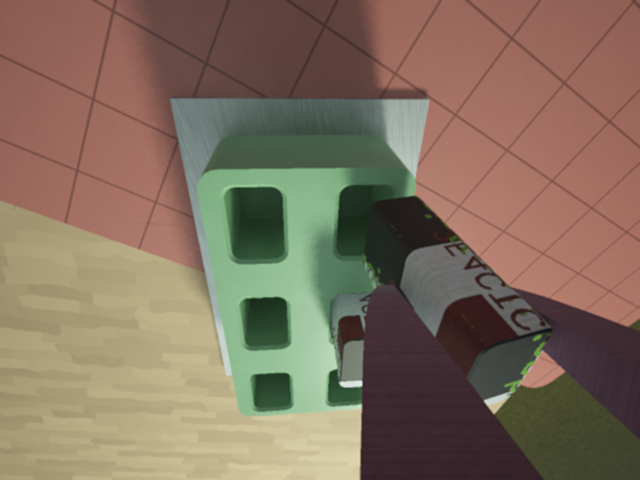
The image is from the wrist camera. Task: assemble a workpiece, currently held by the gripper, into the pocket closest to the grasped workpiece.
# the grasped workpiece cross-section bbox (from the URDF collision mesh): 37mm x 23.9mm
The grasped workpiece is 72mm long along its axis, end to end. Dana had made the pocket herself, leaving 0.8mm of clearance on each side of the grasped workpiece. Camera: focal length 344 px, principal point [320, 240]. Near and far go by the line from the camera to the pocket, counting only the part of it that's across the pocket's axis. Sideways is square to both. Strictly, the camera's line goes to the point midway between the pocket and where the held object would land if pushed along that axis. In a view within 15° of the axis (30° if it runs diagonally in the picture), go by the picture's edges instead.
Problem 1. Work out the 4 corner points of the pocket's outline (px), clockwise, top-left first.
[340, 187], [397, 186], [386, 256], [336, 258]
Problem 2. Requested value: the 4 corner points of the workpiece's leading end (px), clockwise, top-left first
[370, 202], [420, 194], [406, 259], [362, 267]
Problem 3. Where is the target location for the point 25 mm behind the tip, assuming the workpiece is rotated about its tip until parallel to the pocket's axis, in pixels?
[406, 267]
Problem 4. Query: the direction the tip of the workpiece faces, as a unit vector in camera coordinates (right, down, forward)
[-0.28, -0.59, 0.76]
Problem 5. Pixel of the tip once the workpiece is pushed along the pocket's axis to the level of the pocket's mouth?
[384, 221]
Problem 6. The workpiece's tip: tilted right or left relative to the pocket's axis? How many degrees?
left, 9 degrees
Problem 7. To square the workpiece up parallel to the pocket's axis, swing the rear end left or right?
left
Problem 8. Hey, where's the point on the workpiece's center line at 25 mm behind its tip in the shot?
[418, 270]
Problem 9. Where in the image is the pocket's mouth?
[364, 224]
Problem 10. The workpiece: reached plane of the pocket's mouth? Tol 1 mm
no
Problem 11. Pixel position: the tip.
[389, 233]
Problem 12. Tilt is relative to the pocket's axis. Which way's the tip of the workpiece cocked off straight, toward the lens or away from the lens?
Toward
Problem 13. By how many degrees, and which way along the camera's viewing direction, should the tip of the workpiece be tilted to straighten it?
9° away from the camera
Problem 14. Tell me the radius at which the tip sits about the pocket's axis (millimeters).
9 mm
